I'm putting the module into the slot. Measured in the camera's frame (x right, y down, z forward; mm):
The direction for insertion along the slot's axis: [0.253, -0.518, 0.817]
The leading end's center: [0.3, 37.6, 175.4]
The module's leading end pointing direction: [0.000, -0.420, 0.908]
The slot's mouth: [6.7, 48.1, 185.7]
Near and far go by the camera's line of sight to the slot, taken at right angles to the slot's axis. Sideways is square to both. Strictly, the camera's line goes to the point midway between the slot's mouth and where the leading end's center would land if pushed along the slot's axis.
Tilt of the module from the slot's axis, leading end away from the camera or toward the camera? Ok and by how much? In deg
away, 11°
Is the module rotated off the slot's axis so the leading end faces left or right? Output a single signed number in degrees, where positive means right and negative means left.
-13
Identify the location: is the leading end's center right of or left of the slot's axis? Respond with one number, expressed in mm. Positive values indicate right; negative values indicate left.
-8.3
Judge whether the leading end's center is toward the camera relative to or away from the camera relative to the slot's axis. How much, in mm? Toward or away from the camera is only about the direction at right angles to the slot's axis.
toward, 12.9 mm
